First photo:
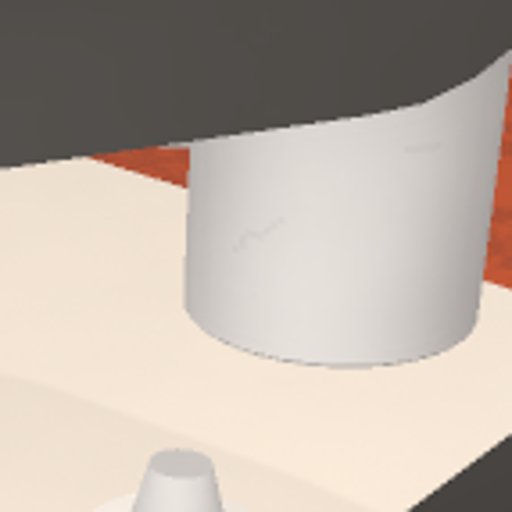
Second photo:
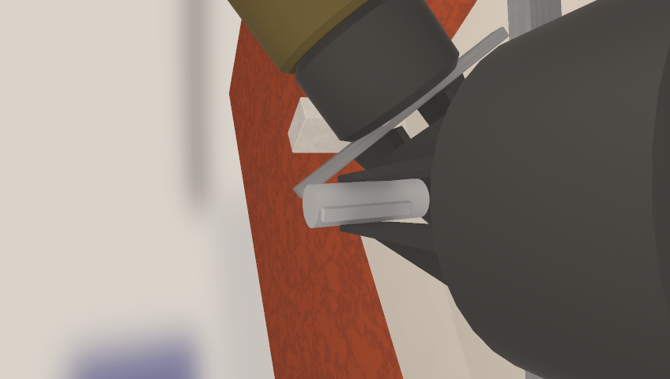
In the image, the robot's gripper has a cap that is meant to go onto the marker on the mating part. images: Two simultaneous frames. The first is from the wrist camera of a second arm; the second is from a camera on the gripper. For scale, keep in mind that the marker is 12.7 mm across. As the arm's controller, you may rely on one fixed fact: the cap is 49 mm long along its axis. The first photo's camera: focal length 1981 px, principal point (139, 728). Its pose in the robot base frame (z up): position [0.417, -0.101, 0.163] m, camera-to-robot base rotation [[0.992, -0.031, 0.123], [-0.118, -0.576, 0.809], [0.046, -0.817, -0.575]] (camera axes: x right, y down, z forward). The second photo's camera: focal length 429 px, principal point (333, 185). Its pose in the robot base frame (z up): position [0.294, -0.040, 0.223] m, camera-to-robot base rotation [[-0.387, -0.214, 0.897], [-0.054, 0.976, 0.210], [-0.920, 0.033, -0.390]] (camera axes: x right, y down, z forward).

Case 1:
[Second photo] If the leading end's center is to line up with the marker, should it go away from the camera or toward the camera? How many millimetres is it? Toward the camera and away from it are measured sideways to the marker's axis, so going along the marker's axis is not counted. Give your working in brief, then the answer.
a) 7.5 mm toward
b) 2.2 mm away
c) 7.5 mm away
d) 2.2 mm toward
The second photo: leading end at (418, 198), marker at (448, 202)
The first photo: leading end at (329, 310), marker at (181, 463)
Let g be the gap along the axis, d the offset away from the second photo's camera, and s the offset downward in the second photo
s ≈ -2.5 mm
In the second photo it looks 12.3 mm out along the axis: 0.79 g + 0.61 d + 0.01 s = 12.3
In the first photo it looks 7.8 mm across the axis (right is positive): 0.9 d - 0.43 s = 7.8
Solving: g = 9.8 mm, d = 7.5 mm
=> a
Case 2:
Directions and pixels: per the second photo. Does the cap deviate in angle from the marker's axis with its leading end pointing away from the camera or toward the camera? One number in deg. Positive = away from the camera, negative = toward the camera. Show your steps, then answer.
Leading end at (418, 198)
30 mm back along its center line: (355, 202)
If it were straight, that would be at (354, 201)
The difference has a component of 0.4 px toward the camera
At about 1.09 px/mm, that's 0.4 / 1.09 = 0.4 mm
Its rear end leans asin(0.4 / 30) = 1° that way, so its leading end points away from the camera
=> 1
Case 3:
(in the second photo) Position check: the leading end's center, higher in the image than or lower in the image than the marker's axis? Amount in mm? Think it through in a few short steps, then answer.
Leading end at (418, 198), marker at (448, 202)
Gap along the axis ≈ 9.8 mm
Pushed straight on, it lands at (437, 197)
Its miss has a component of 5.8 px up in the image
Scale that way ≈ 2.35 px/mm
Offset = 5.8 / 2.35 = 2.5 mm
=> Higher, 2.5 mm
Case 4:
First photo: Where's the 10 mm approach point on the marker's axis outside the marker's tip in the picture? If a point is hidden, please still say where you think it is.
(191, 305)
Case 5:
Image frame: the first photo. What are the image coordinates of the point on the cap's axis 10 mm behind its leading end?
(344, 135)
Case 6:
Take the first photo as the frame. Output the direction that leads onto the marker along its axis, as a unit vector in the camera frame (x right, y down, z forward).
[-0.05, 0.82, 0.58]
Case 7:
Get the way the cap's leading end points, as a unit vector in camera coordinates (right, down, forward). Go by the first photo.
[-0.03, 0.83, 0.56]
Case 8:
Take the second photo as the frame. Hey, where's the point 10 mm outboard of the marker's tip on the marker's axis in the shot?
(428, 203)
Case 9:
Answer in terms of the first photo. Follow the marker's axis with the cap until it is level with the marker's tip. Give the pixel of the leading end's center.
(313, 463)
